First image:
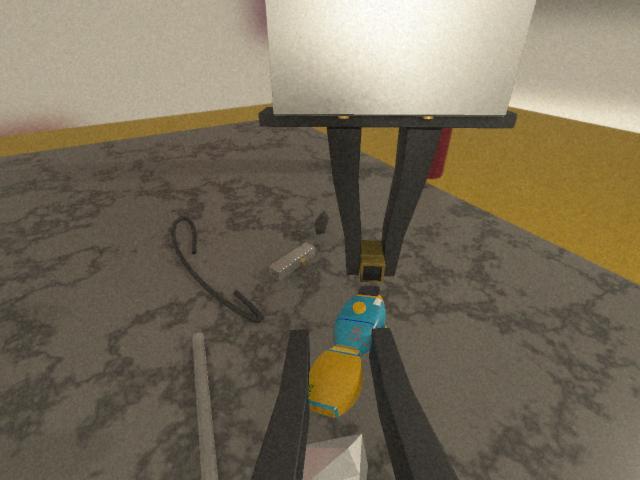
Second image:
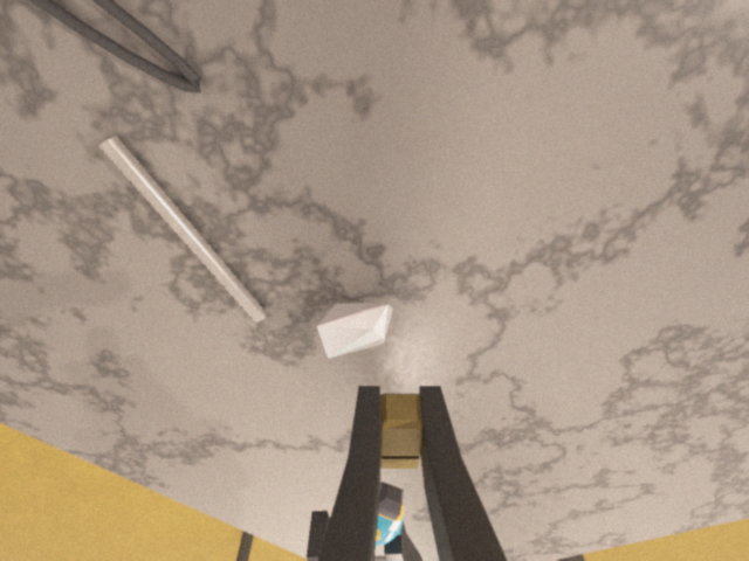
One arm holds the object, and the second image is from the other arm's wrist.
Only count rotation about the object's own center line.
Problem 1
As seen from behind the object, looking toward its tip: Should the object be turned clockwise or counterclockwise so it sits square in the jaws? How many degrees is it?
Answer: clockwise, 11°
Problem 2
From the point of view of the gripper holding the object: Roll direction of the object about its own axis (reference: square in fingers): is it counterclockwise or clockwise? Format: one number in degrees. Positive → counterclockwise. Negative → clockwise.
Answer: 11
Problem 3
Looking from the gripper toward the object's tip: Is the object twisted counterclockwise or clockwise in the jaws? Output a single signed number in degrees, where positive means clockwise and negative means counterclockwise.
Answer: -11
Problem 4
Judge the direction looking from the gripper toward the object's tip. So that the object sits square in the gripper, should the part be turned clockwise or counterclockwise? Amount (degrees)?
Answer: clockwise, 11°
